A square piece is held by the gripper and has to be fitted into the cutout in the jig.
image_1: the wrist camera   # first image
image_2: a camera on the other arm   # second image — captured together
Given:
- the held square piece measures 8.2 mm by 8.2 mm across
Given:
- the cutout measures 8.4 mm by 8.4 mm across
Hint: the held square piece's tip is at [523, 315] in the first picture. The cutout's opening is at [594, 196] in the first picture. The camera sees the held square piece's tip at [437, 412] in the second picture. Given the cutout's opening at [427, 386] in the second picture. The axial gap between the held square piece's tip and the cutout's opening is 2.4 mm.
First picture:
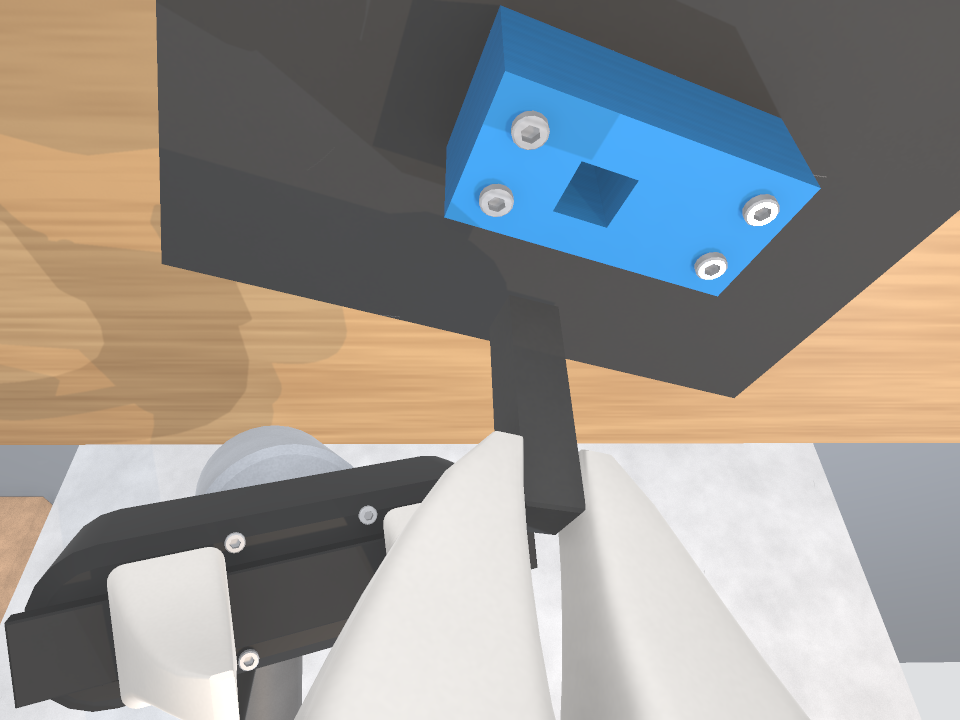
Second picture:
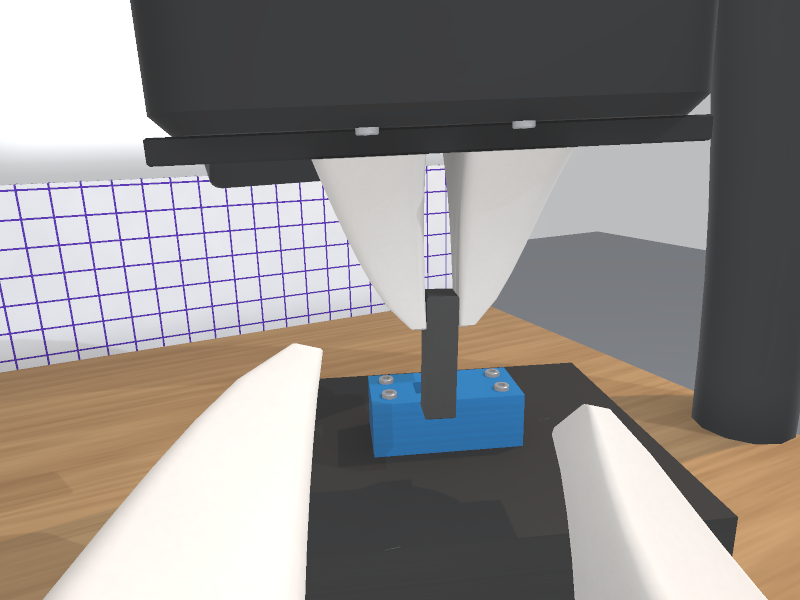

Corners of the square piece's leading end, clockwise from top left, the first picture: [510, 295], [554, 305], [534, 334], [492, 324]
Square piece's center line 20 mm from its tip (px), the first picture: [533, 425]
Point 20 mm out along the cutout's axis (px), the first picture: [617, 306]
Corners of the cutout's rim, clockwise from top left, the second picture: [412, 382], [438, 380], [443, 391], [415, 393]
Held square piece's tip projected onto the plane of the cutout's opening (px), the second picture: [437, 420]
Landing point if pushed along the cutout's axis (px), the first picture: [522, 304]

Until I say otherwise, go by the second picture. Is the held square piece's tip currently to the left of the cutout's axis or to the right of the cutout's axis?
Right

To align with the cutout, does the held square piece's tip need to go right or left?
Left

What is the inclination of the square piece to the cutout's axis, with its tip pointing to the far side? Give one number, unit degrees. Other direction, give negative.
1

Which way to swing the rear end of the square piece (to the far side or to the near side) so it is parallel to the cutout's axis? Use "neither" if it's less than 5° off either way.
neither

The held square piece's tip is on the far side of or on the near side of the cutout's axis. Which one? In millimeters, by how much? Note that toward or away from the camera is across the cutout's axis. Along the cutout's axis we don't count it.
Near side, 22.3 mm

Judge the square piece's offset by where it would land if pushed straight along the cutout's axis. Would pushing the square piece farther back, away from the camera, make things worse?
No

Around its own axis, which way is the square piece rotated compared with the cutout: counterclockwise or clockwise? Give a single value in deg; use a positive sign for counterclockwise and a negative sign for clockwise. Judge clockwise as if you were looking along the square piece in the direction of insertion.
0

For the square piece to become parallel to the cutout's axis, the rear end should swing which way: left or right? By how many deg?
Left, 1°

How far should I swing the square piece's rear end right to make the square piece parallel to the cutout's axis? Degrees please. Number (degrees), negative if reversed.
-1
